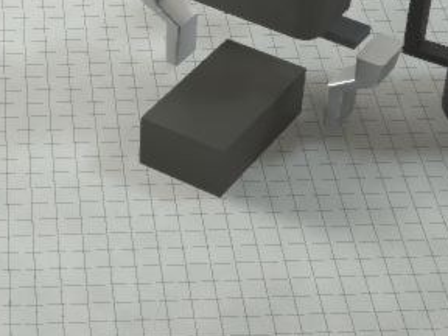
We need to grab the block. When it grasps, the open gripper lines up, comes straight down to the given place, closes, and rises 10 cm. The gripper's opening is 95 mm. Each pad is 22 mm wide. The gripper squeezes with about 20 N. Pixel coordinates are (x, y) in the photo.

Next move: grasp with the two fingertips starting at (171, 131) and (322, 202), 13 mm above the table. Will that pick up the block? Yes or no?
No
